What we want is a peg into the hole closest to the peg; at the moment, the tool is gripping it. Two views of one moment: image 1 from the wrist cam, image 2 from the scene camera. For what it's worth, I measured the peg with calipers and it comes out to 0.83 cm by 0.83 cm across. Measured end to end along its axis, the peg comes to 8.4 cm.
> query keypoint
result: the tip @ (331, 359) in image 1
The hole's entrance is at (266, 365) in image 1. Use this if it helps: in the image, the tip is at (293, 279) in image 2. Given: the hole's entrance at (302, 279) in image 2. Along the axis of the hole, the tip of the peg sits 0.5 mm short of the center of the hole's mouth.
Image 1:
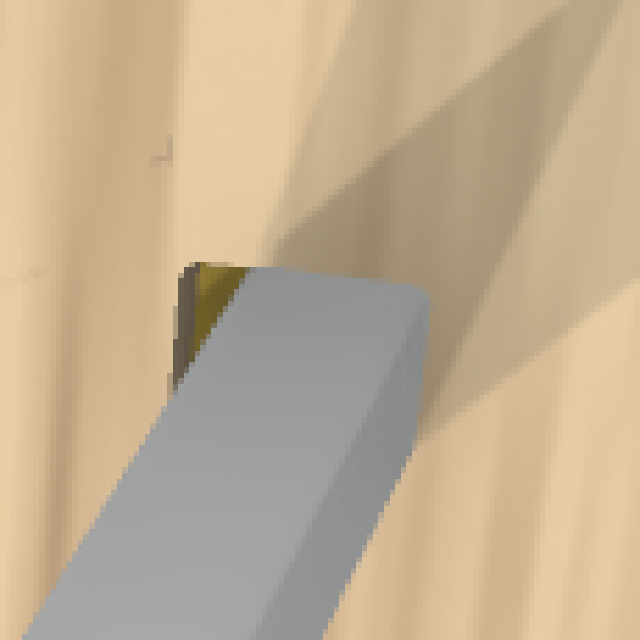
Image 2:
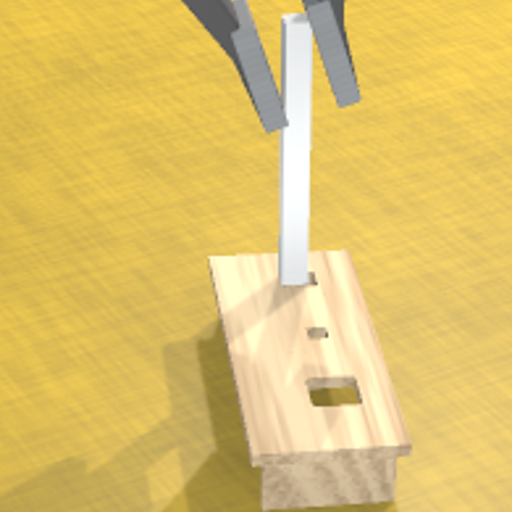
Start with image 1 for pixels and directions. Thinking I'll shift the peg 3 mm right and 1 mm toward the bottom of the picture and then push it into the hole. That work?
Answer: No. That move goes the wrong way. Swing the peg's rear end 6° toward the top of the picture, pivoting on its tip. Move the peg 3 mm left and 1 mm toward the bottom of the picture. Then push it straight in.
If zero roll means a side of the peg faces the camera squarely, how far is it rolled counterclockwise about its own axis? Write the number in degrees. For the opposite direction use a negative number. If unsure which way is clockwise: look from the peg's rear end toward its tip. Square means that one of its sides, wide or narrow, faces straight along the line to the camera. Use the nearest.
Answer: 22
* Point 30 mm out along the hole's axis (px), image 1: (84, 619)
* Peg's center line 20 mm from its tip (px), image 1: (218, 566)
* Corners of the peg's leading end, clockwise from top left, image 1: (247, 260), (433, 285), (414, 457), (234, 431)
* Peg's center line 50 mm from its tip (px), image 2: (295, 128)
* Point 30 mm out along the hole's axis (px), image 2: (305, 194)
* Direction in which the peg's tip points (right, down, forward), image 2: [-0.03, 0.89, 0.46]
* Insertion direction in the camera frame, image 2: [-0.05, 0.84, 0.55]
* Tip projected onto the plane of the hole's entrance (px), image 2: (293, 281)
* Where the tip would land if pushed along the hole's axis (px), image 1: (334, 356)
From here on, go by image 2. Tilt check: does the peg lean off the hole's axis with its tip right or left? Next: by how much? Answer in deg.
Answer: Right, 1°
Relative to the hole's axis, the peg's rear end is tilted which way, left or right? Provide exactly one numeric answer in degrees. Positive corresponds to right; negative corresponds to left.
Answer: -1
